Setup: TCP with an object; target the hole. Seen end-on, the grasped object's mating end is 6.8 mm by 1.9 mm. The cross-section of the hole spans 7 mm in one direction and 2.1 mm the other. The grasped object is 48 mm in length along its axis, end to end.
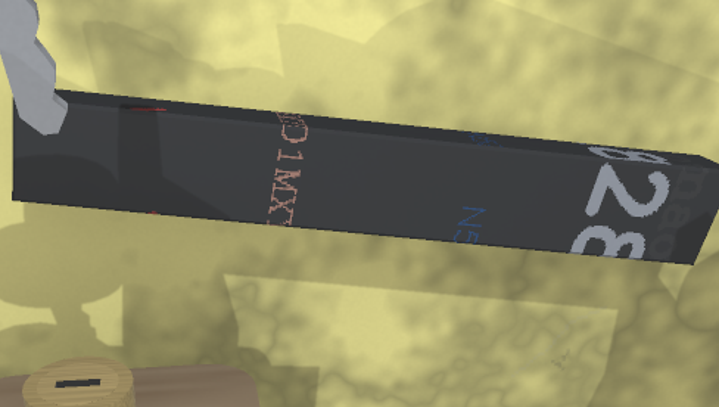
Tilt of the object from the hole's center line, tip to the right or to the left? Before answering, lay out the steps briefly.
Tip at (51, 130)
10 mm back along its center line: (31, 60)
If it were straight, that would be at (40, 51)
The difference has a component of 9.9 px to the left
At about 7.99 px/mm, that's 9.9 / 7.99 = 1.2 mm
Its back end leans asin(1.2 / 10) = 7° that way, so its tip points to the right
So: Right
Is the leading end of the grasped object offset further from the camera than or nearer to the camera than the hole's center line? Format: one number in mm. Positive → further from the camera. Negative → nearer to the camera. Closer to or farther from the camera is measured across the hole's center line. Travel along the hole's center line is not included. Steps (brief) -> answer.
Tip at (51, 130), hole at (77, 383)
Gap along the axis ≈ 38.3 mm
Pushed straight in, it lands at (84, 376)
Its miss has a component of 6.0 px further from the camera
Scale that way ≈ 3.2 px/mm
Offset = 6.0 / 3.2 = 1.9 mm
So: 1.9
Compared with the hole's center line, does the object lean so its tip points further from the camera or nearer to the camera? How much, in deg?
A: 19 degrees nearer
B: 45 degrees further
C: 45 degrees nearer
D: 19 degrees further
D
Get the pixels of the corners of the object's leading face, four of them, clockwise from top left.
(44, 127), (59, 125), (58, 133), (43, 135)
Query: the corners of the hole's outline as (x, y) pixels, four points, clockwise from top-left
(56, 381), (100, 378), (99, 385), (54, 388)
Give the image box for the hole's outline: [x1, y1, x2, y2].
[54, 378, 100, 388]
